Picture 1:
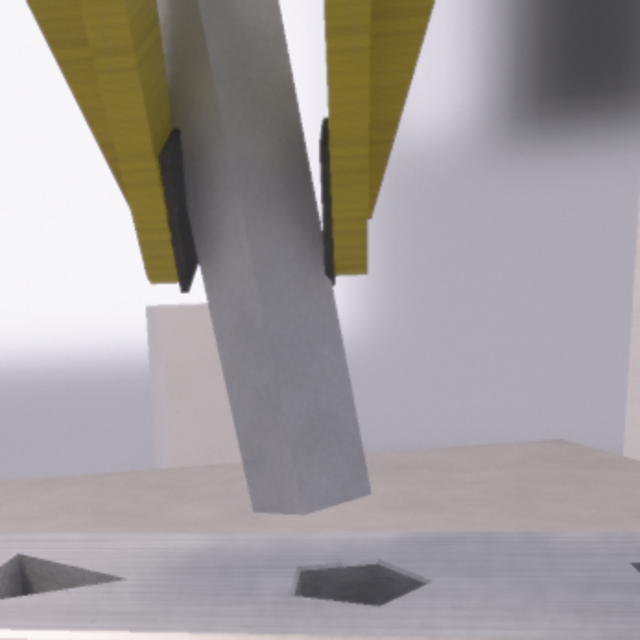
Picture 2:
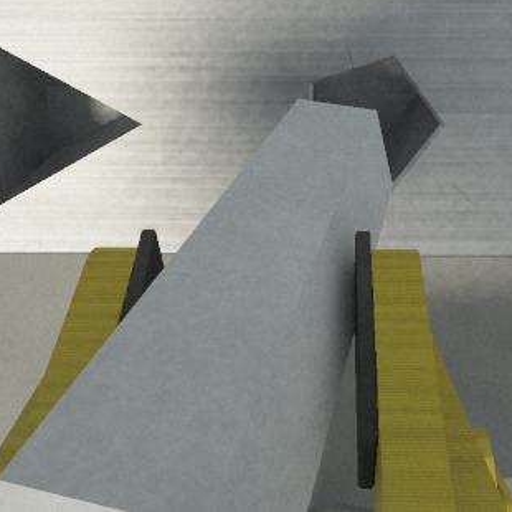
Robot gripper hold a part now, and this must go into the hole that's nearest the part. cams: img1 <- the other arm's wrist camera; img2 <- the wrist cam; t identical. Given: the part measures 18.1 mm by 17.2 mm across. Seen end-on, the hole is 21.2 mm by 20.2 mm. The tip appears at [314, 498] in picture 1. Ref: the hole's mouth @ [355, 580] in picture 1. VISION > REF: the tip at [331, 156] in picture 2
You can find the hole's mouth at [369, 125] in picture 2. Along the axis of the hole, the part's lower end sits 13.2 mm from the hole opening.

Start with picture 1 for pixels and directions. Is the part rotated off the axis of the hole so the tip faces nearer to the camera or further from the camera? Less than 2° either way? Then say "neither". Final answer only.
neither
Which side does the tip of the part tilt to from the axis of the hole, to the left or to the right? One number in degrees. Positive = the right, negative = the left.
10
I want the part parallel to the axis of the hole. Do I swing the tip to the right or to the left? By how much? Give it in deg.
left, 10°
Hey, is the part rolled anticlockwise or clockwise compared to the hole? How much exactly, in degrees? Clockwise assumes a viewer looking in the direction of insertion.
clockwise, 23°
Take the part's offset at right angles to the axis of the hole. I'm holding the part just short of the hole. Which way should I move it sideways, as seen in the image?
Right.
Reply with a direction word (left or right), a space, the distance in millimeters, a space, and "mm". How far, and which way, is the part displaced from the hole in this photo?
left 6.0 mm
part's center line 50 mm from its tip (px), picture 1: [245, 155]
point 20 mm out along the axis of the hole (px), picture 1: [353, 453]
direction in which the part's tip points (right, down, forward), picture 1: [0.21, 0.95, 0.21]
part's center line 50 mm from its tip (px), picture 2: [223, 368]
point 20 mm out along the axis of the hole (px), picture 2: [376, 170]
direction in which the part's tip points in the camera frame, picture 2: [0.20, -0.23, 0.95]
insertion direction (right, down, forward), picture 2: [0.03, -0.23, 0.97]
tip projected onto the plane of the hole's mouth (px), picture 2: [331, 127]
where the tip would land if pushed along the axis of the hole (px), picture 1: [316, 581]
